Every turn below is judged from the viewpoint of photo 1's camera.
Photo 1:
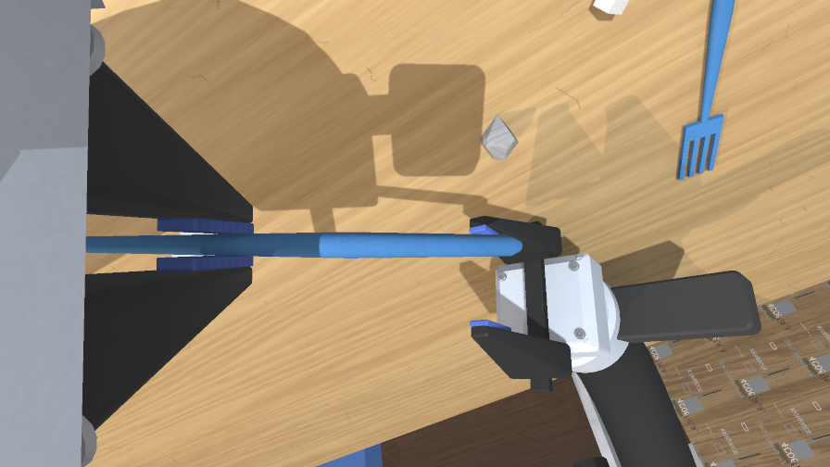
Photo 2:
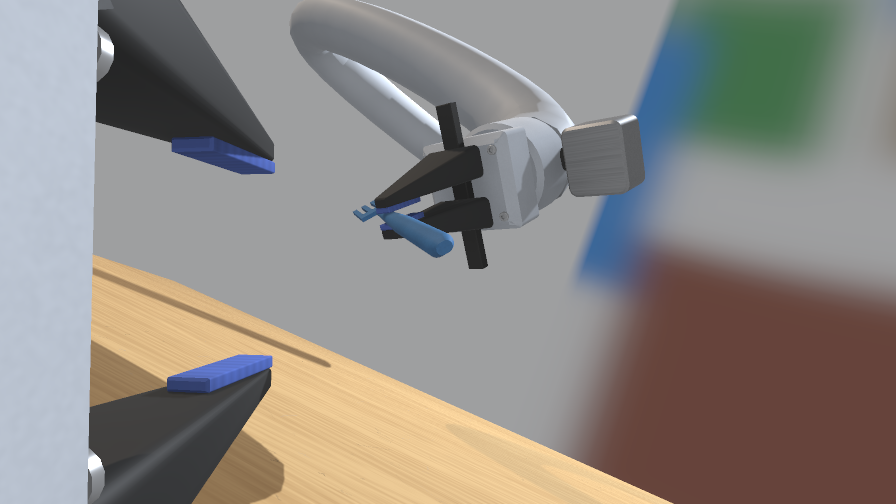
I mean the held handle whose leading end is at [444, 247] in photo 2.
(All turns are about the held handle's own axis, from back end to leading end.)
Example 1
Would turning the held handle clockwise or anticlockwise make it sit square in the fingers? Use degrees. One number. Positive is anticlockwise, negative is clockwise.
15
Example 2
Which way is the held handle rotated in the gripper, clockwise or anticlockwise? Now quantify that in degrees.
clockwise, 15 degrees
